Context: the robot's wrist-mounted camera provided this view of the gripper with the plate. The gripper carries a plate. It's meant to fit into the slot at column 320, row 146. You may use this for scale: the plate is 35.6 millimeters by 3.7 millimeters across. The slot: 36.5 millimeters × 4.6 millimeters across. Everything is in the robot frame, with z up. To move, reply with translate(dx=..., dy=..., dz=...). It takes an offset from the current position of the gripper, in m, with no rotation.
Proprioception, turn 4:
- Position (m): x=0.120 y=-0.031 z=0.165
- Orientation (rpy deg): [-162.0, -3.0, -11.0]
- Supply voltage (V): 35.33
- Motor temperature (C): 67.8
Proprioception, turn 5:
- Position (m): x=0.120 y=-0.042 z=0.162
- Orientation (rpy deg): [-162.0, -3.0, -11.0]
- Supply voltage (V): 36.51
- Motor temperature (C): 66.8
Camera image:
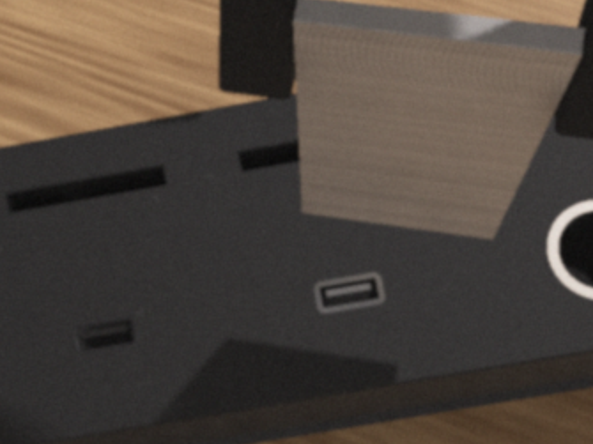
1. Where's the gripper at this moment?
x=0.120 y=-0.042 z=0.162
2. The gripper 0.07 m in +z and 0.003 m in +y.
translate(dx=0.000, dy=0.003, dz=0.070)
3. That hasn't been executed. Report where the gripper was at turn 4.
x=0.120 y=-0.031 z=0.165
